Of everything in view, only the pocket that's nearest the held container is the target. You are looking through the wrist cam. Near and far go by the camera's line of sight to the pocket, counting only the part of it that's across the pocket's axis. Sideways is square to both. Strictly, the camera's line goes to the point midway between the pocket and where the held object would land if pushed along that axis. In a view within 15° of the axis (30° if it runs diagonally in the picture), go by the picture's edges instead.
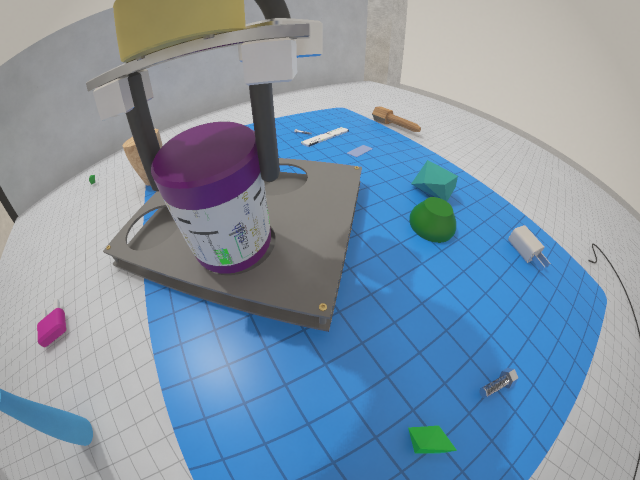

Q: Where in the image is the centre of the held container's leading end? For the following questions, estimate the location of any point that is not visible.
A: (231, 239)
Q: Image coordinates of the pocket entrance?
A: (235, 242)
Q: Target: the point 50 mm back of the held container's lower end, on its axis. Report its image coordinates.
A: (214, 187)
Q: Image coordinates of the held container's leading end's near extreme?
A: (242, 269)
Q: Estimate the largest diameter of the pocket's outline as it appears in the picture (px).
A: 80 px
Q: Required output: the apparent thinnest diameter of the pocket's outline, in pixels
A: 56 px
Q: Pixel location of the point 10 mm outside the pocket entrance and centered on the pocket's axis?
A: (232, 233)
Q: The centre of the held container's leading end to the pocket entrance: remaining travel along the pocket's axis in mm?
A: 9 mm
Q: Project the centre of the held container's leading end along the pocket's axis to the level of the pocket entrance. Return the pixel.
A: (234, 247)
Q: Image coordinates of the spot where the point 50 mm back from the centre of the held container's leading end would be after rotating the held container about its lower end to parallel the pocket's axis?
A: (213, 180)
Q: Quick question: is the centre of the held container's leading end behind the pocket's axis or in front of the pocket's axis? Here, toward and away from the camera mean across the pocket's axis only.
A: In front
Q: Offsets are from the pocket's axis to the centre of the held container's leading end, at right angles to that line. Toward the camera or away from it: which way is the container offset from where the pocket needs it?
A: Toward
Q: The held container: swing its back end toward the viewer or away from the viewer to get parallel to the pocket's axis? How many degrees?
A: Away, 9°
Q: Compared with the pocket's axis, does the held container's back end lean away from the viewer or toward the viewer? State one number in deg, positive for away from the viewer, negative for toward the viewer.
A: -9
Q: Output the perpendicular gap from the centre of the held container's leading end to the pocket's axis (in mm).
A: 5 mm
